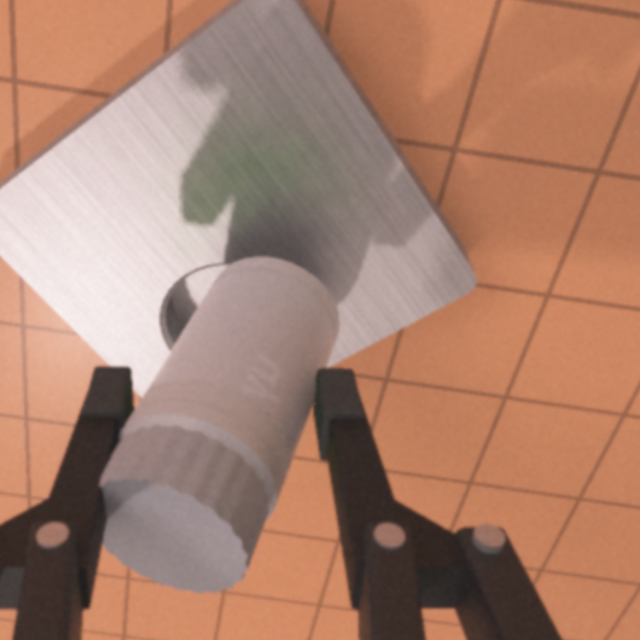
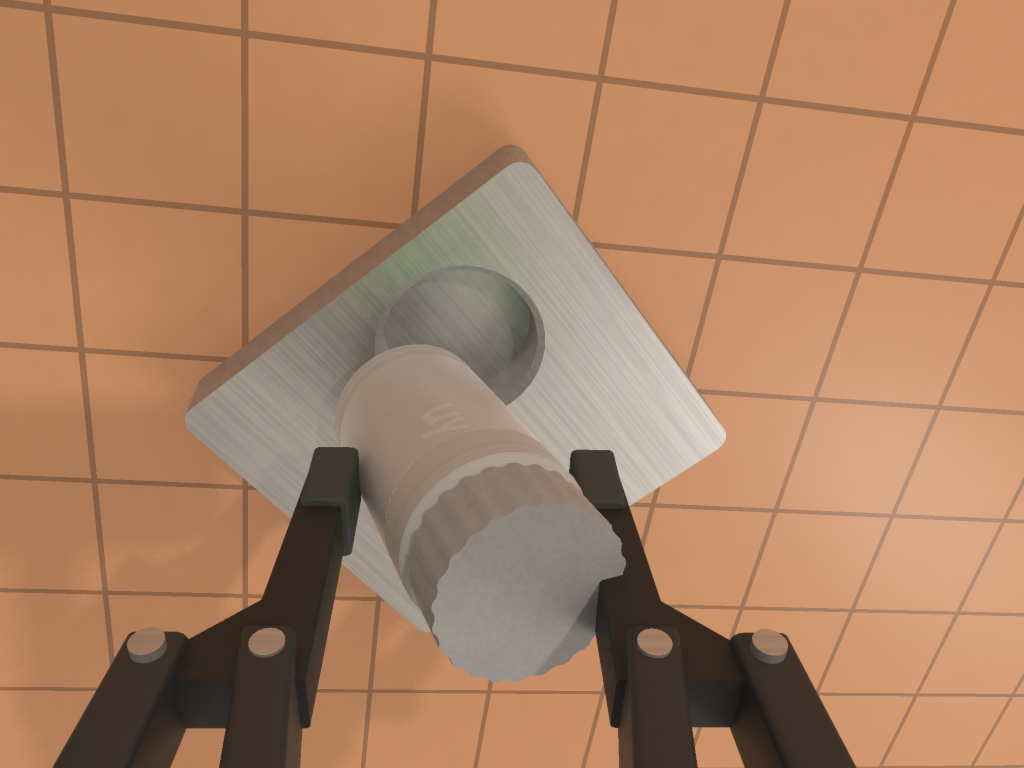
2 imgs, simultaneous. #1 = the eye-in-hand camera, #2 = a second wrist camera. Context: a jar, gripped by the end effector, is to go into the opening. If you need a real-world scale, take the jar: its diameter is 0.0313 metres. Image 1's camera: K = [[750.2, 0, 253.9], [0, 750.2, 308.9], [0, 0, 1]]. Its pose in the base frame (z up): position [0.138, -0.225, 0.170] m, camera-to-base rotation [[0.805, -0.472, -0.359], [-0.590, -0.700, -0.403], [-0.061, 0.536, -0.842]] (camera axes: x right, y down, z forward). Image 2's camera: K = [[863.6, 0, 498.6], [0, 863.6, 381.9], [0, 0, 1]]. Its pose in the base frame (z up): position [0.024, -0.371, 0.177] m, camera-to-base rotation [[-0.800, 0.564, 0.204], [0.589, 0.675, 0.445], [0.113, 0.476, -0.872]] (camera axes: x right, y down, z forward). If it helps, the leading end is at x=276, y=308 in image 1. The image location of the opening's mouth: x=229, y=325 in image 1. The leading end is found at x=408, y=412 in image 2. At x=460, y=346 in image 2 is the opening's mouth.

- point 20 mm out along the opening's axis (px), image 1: x=222, y=374
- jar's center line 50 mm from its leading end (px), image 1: x=198, y=468
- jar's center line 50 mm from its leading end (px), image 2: x=493, y=537
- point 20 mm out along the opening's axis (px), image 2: x=468, y=392
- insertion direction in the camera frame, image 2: [-0.11, -0.48, 0.87]
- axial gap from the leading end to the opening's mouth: 8.2 mm
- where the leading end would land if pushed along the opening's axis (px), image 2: x=407, y=393
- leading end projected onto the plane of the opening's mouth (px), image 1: x=277, y=290

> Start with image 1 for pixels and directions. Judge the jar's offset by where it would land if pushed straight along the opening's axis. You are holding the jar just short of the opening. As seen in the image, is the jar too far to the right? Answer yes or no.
Yes

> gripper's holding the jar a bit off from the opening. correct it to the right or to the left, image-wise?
to the left

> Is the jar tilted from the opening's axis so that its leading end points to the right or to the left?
right

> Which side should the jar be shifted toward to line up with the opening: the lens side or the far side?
the far side

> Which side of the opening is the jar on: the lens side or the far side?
the lens side

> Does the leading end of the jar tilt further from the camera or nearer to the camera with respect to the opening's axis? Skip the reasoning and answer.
nearer
